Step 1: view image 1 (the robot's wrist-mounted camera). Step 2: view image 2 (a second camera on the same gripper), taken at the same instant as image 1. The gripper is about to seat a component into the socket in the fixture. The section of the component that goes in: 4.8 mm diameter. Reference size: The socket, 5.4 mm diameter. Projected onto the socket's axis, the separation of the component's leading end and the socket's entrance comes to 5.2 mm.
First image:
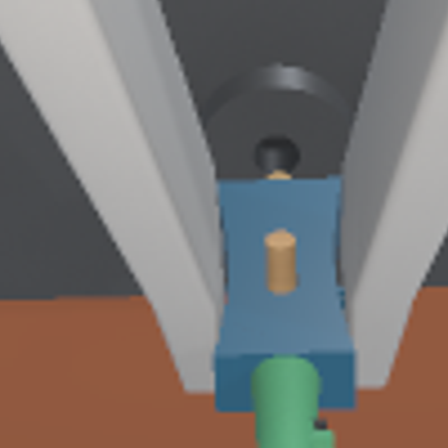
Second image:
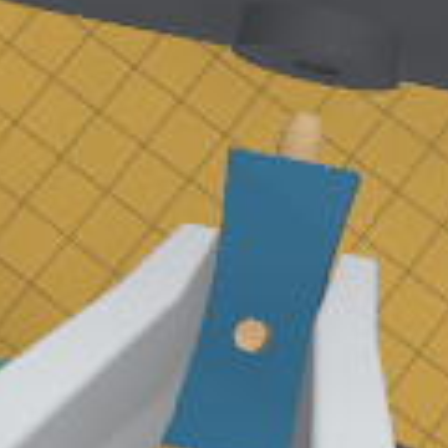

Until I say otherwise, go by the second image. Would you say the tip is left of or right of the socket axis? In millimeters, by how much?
0 mm
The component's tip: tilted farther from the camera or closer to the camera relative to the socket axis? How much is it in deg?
0.0°
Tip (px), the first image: [278, 180]
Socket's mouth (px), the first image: [276, 156]
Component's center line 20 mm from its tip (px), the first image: [281, 284]
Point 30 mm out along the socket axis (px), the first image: [281, 311]
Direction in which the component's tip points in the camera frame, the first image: [-0.01, -0.62, 0.78]
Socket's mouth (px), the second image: [315, 68]
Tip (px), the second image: [306, 115]
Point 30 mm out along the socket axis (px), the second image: [255, 342]
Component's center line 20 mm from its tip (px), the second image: [266, 298]
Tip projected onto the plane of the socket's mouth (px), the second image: [317, 69]
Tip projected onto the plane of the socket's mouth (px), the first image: [277, 156]
